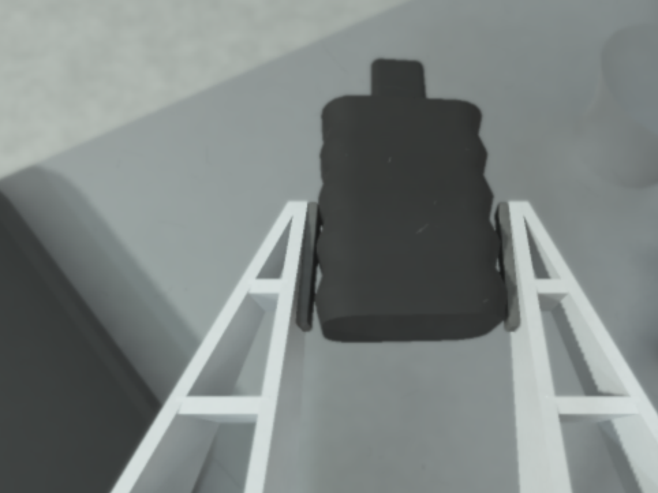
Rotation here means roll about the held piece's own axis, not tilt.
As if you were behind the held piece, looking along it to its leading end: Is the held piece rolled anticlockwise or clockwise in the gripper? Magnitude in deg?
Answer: clockwise, 7 deg
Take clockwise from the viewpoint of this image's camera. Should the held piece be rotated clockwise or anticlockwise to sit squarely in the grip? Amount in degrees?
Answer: anticlockwise, 7 deg
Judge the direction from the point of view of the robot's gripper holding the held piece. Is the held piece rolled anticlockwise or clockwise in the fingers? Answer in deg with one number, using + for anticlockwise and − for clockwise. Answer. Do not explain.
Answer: -7
